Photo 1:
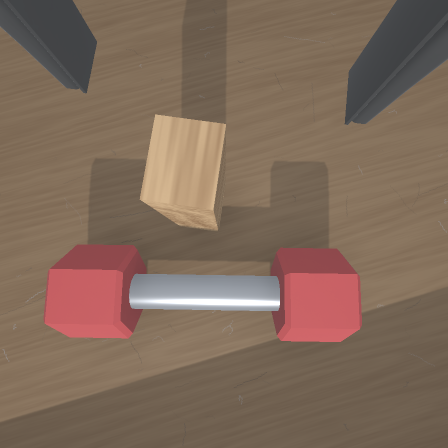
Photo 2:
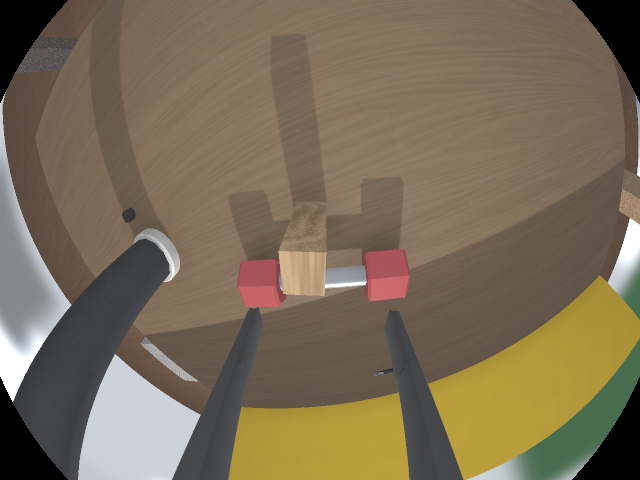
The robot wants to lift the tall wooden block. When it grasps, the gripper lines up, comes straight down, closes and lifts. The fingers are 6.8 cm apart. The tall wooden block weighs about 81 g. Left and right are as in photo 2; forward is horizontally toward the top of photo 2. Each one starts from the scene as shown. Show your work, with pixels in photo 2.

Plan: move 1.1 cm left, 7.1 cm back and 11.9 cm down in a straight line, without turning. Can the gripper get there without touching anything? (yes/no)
Path of the gripper's tip: (323, 319) to (315, 280)
Height above the table: 15.3 cm to 3.4 cm
After 13.3 cm, a finger hits the dumbbell at (346, 283).
Answer: no

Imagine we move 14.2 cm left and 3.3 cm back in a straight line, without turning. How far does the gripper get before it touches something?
Path of the gripper's tip: (323, 319) to (148, 324)
Height above the table: 15.3 cm to 15.3 cm
Nothing is in the way.
Answer: All the way
